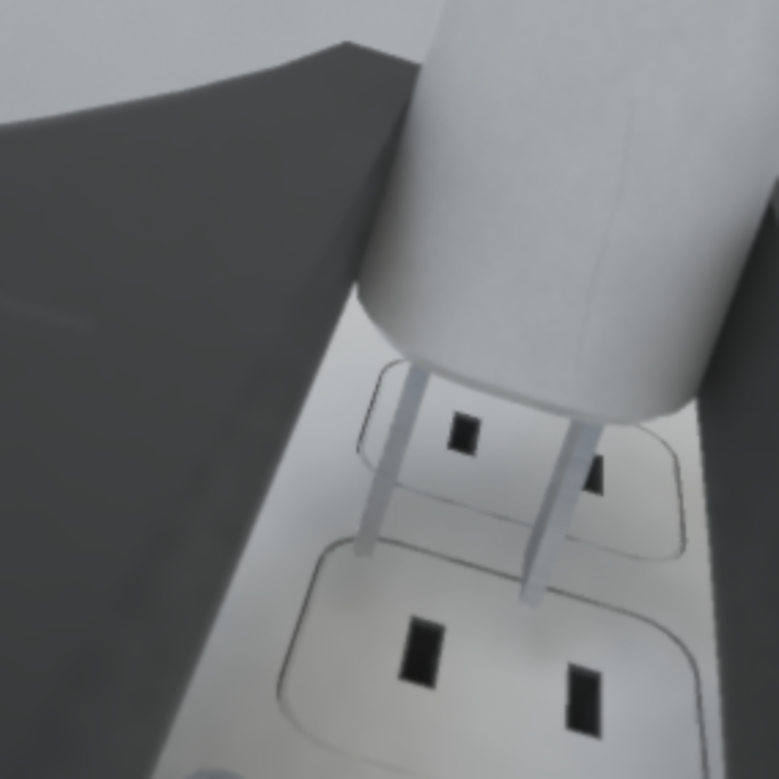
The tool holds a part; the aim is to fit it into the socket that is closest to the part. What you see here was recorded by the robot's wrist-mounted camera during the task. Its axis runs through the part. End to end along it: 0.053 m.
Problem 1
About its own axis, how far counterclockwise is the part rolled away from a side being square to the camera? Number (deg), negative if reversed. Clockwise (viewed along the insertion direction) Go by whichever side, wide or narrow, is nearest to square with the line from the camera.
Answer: 5
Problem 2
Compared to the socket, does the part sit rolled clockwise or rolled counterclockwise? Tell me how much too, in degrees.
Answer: 0 deg
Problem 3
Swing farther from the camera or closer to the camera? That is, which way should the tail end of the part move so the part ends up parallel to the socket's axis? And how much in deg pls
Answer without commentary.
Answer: 0 deg
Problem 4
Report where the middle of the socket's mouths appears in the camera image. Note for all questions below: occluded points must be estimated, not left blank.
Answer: (503, 675)
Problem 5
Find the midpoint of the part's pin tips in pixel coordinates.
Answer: (448, 560)
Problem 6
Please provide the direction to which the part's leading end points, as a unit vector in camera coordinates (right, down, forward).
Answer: [-0.30, 0.93, 0.22]
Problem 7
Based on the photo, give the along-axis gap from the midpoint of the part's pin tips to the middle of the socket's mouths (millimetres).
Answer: 7.3 mm
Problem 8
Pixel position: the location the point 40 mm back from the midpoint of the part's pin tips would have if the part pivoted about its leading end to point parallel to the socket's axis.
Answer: (616, 63)
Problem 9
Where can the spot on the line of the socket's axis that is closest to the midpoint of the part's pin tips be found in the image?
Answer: (533, 593)
